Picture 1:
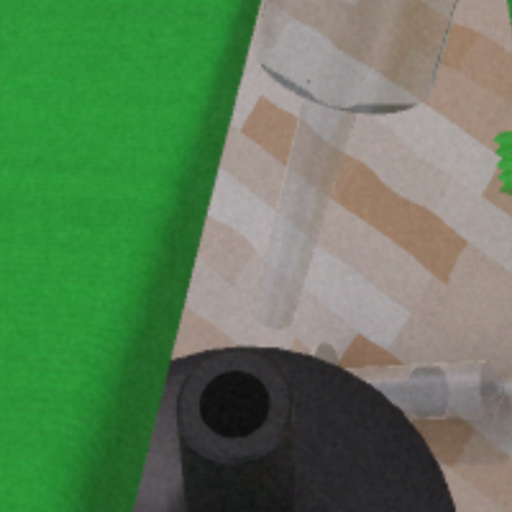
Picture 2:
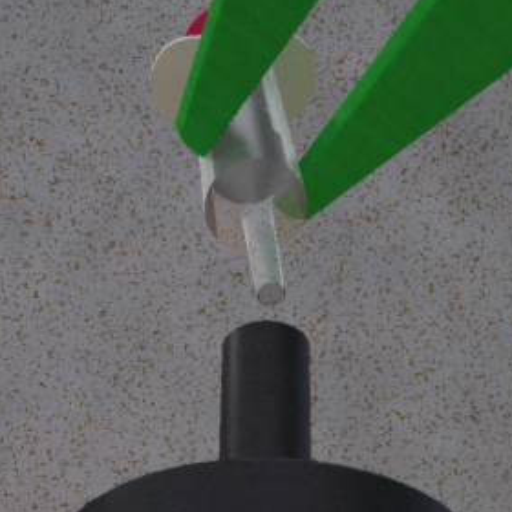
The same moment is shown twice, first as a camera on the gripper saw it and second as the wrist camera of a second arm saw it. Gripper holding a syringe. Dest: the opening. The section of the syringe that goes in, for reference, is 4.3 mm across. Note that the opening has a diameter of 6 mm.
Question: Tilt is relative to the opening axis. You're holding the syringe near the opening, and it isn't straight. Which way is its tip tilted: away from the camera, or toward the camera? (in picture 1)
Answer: toward
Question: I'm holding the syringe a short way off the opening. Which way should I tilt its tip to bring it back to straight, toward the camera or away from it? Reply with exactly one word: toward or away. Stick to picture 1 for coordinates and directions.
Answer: away
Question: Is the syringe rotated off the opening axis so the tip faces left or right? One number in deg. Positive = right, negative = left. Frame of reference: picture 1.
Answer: -14
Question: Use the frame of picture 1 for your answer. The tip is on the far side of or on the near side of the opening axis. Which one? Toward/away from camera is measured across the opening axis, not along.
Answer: Far side
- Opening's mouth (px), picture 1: (234, 403)
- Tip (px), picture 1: (272, 314)
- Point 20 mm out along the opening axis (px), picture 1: (227, 272)
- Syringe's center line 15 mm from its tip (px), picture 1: (314, 163)
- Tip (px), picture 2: (271, 294)
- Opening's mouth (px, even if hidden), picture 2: (266, 345)
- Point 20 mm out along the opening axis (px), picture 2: (267, 213)
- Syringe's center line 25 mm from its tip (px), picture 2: (255, 206)
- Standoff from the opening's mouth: 10.5 mm
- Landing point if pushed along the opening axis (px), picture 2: (270, 365)
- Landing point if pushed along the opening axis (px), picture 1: (273, 379)
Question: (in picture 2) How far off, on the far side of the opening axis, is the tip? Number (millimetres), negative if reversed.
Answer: +3.9
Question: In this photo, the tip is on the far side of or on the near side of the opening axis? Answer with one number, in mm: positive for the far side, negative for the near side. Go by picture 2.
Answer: +3.9
